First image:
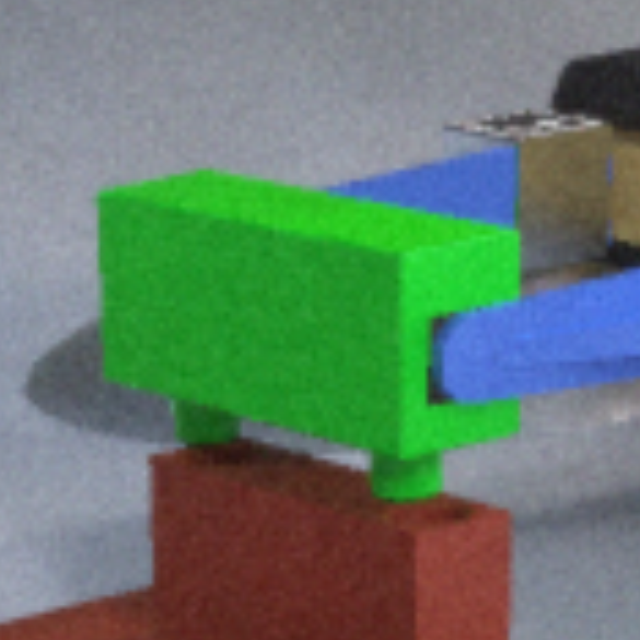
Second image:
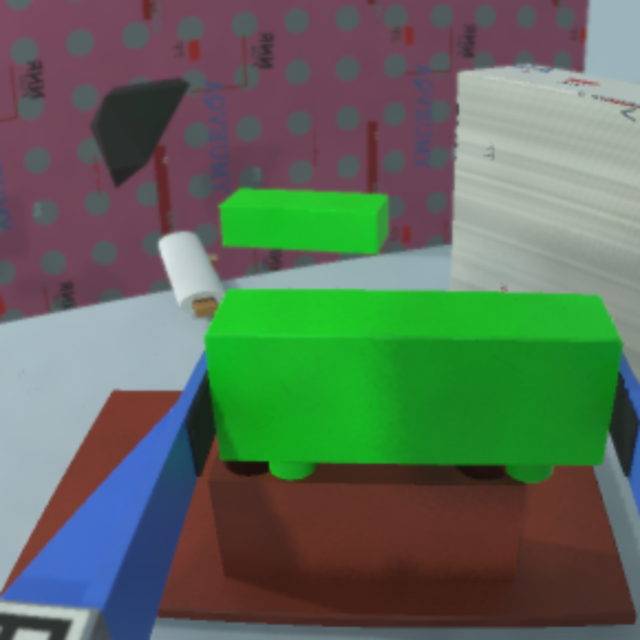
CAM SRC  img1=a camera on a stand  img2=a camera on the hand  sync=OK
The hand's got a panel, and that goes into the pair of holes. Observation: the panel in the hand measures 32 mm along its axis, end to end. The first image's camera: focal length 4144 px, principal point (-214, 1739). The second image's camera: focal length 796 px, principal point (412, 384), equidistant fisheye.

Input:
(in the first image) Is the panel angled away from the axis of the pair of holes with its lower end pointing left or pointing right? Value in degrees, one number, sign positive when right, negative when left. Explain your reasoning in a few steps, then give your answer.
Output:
Lower end at (304, 466)
30 mm back along its center line: (299, 221)
If it were straight, that would be at (299, 221)
The difference has a component of 0.0 px left
At about 8.1 px/mm, that's 0.0 / 8.1 = 0.0 mm
Its top leans asin(0.0 / 30) = 0° that way
Answer: 0
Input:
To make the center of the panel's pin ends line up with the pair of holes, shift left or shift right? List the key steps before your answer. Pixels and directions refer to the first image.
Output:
Lower end at (304, 466), pair of holes at (323, 482)
Gap along the axis ≈ 0.1 mm
Pushed straight in, it lands at (304, 467)
Its miss has a component of 19.0 px left
Scale that way ≈ 7.92 px/mm
Offset = 19.0 / 7.92 = 2.4 mm
Answer: right
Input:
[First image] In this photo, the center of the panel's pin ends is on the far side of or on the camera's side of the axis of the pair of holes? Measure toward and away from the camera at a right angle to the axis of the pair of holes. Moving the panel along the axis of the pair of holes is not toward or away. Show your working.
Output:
The first image: lower end at (304, 466), pair of holes at (323, 482)
The second image: lower end at (411, 469), pair of holes at (367, 460)
Let g be the gap along the axis, d the offset away from the first image's camera, and s the offset to the right in the first image
s ≈ -2.4 mm
In the first image it looks 2.1 mm out along the axis: 0.97 g + 0.24 d = 2.1
In the second image it looks 7.9 mm across the axis (right is positive): 0.77 d - 0.63 s = 7.9
Solving: g = 0.1 mm, d = 8.3 mm
Answer: far side
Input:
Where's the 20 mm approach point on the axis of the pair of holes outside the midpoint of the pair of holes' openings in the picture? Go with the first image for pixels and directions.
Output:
(320, 319)
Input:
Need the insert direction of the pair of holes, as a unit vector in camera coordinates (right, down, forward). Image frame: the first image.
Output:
[0.08, 0.86, 0.50]
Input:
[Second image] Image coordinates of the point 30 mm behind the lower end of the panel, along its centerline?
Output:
(413, 320)
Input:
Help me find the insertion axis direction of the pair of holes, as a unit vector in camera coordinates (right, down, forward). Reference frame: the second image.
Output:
[-0.02, 0.86, 0.51]
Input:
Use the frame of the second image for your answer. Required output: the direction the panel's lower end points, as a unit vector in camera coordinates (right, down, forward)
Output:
[-0.02, 0.86, 0.51]
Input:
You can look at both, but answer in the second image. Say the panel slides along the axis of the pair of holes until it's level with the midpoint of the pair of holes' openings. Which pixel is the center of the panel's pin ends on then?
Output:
(411, 470)
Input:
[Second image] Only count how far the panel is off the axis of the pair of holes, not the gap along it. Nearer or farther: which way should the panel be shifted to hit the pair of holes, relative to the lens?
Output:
Farther
